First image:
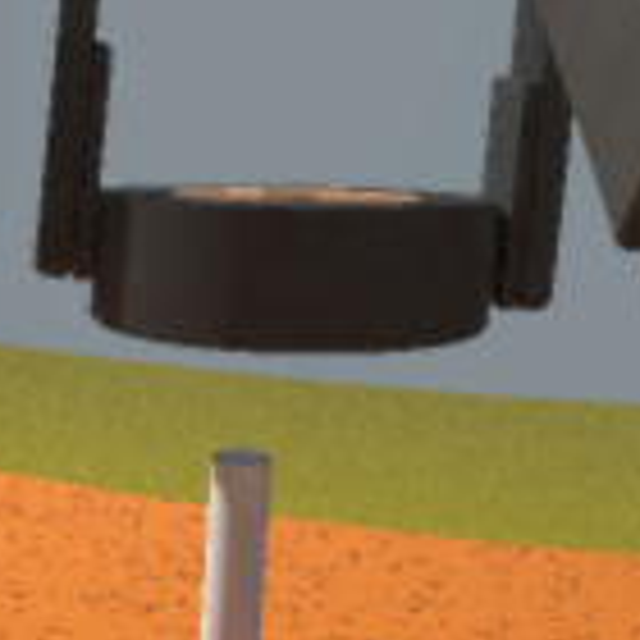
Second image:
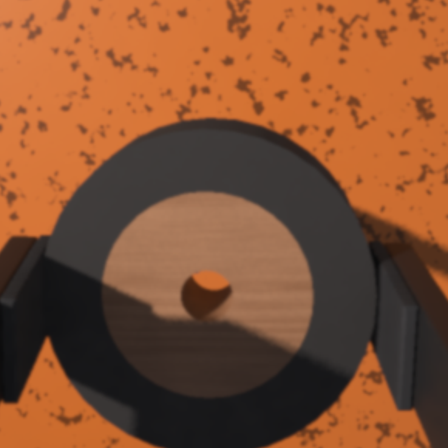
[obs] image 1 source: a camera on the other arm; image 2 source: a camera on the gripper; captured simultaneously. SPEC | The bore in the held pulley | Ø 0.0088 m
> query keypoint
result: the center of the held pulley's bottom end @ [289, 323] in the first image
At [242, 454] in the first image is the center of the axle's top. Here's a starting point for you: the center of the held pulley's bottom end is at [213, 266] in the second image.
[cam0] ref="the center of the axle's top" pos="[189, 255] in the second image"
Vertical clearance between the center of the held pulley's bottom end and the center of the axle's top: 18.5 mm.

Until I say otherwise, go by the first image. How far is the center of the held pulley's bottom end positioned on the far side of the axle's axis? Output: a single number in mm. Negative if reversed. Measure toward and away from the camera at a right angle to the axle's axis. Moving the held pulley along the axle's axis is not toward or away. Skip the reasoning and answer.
3.7

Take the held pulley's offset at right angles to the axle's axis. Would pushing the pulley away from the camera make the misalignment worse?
Yes

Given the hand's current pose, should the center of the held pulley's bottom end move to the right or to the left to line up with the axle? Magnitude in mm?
left, 5.6 mm

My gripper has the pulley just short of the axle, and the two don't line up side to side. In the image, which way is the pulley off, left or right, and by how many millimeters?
Right, 5.6 mm
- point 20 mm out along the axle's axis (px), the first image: [249, 316]
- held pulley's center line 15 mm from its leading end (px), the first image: [293, 219]
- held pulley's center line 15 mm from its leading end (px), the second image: [208, 290]
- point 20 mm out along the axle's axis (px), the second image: [180, 282]
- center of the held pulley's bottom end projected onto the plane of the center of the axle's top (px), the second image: [219, 242]
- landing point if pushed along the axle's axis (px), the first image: [282, 450]

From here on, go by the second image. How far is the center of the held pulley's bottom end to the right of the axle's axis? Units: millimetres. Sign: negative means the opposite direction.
5.1

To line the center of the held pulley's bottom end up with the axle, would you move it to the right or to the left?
left
